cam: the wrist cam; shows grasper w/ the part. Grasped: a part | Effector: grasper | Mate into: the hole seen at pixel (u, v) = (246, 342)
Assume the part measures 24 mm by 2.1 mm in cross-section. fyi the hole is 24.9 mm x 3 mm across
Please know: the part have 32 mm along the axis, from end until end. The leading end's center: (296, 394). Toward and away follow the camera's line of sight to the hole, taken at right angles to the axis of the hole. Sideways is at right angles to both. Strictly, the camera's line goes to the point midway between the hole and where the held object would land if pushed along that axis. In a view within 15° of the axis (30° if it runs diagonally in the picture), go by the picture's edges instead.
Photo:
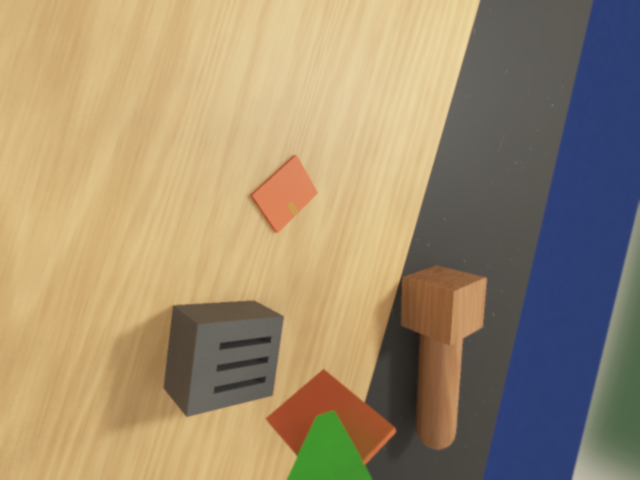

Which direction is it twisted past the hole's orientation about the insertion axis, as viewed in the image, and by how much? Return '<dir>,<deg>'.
counterclockwise,34.2
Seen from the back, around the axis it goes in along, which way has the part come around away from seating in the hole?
Counterclockwise
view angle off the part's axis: 51.9°
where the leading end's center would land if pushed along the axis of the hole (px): (229, 343)
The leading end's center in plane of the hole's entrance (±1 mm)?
no
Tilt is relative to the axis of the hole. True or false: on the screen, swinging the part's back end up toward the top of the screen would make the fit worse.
False
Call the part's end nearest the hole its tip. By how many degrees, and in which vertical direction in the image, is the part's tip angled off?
5.7° up
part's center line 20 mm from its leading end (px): (336, 433)
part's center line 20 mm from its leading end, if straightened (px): (338, 425)
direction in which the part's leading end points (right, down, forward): [-0.62, -0.28, 0.73]
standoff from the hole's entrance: 45.7 mm
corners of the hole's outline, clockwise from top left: (219, 342), (271, 336), (270, 342), (219, 350)
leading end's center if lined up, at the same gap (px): (315, 390)
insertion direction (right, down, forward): [-0.65, -0.17, 0.74]
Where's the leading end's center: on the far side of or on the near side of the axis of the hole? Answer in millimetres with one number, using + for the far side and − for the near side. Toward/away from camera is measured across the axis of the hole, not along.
-7.1
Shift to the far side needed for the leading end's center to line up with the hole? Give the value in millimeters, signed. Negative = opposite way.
7.1
